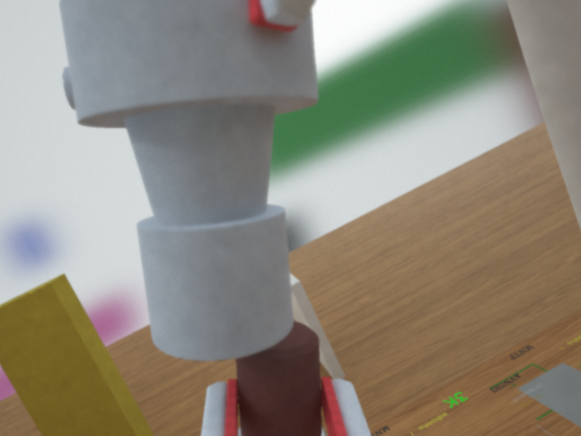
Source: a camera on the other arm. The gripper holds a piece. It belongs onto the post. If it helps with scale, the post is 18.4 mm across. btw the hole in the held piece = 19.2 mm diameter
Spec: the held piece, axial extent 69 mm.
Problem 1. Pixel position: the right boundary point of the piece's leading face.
[293, 319]

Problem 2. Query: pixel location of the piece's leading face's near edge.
[219, 361]

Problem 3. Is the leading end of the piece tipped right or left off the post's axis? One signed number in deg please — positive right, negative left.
2

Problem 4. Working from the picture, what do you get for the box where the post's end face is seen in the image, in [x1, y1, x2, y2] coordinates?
[240, 319, 312, 349]

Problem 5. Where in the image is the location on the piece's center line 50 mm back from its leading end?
[195, 65]

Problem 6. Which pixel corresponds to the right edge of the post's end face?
[311, 331]

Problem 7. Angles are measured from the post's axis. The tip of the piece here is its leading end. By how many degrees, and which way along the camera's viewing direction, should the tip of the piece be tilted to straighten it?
2° toward the camera

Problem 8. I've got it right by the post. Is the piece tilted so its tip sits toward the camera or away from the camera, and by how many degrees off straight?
Tip away from the camera, 2°

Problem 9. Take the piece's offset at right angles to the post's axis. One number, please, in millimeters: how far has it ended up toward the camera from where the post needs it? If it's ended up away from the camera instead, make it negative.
+7.0 mm

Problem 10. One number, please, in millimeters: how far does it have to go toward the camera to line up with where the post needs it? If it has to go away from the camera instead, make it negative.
-7.0 mm

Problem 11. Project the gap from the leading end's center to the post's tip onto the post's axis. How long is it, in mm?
5.3 mm

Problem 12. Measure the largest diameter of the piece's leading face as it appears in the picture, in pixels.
142 px

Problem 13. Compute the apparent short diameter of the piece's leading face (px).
60 px

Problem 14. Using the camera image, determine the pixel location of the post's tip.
[276, 333]

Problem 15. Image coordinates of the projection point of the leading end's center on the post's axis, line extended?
[275, 309]

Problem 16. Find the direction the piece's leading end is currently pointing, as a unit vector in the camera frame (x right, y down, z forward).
[0.09, 0.98, 0.16]

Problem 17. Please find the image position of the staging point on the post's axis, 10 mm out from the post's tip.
[274, 289]

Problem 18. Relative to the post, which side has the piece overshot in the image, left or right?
Left

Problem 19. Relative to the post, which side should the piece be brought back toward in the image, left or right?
Right

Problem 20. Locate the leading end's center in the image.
[223, 325]

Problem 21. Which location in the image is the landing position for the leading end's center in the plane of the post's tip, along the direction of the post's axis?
[224, 350]
